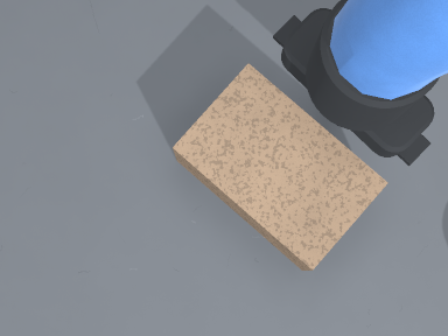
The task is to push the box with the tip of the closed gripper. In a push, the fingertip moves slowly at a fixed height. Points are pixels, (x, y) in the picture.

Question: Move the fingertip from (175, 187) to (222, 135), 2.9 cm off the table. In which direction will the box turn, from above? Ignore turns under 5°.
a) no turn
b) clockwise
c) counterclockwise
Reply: b
